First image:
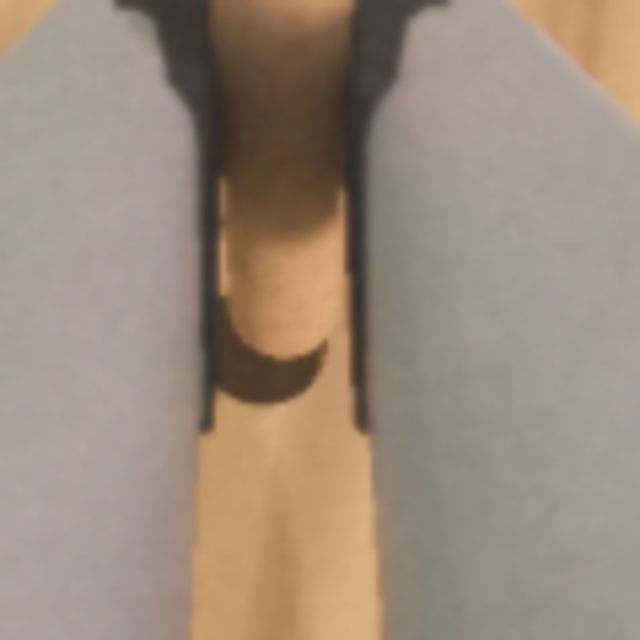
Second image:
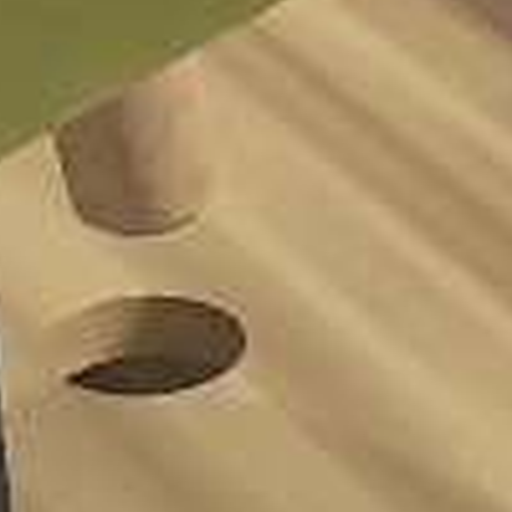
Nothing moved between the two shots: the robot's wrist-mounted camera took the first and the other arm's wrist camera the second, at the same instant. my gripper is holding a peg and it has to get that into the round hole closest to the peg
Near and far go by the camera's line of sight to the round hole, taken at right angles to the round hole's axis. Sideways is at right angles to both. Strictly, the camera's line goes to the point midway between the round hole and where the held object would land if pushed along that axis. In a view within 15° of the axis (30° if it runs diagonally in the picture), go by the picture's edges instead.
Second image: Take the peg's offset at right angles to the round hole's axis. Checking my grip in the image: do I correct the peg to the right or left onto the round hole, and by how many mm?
Left, 0.6 mm
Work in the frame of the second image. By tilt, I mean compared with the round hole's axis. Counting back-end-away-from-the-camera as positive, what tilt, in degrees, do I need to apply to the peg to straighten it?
6 degrees
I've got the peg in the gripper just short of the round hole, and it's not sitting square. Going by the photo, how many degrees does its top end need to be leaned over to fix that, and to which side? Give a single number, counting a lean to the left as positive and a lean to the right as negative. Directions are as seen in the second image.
-9°
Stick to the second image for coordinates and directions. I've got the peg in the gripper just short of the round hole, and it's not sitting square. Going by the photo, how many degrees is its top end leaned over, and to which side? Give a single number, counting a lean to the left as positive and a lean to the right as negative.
9°
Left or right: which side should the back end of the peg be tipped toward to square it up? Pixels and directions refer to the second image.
Right
